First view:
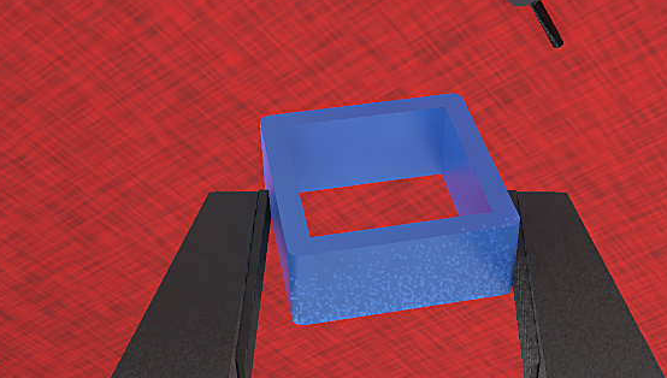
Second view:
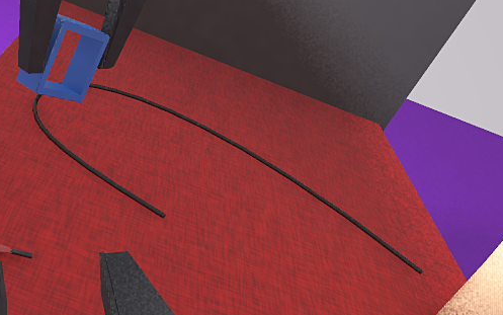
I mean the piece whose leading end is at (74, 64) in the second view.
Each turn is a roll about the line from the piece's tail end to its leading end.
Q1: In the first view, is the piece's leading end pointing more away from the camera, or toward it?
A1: away
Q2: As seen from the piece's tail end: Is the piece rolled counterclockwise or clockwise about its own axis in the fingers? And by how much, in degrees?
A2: 13° counterclockwise
